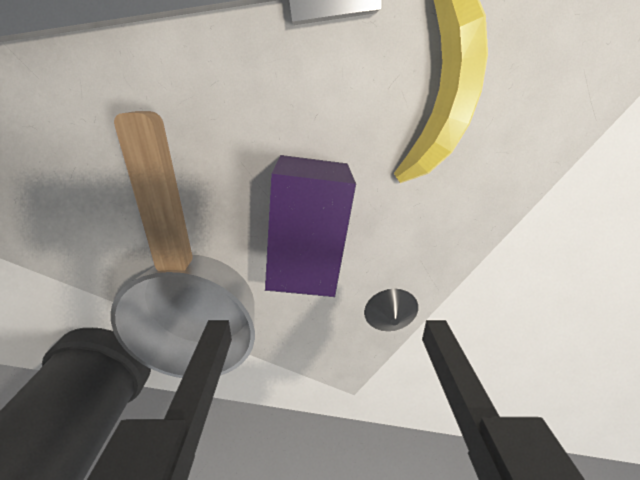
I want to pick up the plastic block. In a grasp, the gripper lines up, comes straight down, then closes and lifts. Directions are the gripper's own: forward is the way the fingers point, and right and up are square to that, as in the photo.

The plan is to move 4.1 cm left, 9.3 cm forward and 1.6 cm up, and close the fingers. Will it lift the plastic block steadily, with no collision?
No.

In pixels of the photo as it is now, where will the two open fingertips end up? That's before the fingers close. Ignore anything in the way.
(202, 217) and (328, 218)

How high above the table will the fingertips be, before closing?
1.9 cm
